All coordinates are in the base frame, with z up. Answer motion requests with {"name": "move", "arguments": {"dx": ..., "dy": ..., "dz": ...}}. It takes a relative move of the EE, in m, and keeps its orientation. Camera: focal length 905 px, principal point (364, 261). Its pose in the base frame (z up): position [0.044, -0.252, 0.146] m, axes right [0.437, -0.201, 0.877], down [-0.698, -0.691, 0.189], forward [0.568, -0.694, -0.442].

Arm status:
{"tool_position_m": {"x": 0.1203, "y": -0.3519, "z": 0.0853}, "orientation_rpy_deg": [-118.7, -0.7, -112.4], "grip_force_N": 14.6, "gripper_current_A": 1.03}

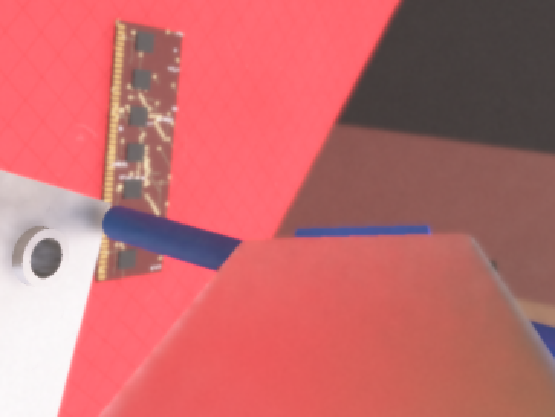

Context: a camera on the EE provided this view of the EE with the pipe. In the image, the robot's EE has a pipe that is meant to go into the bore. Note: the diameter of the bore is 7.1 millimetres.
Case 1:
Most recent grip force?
14.6 N
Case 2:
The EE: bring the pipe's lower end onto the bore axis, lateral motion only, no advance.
{"name": "move", "arguments": {"dx": -0.0156, "dy": 0.0060, "dz": 0.0000}}
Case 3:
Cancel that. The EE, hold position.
{"name": "move", "arguments": {"dx": 0.0000, "dy": 0.0000, "dz": 0.0000}}
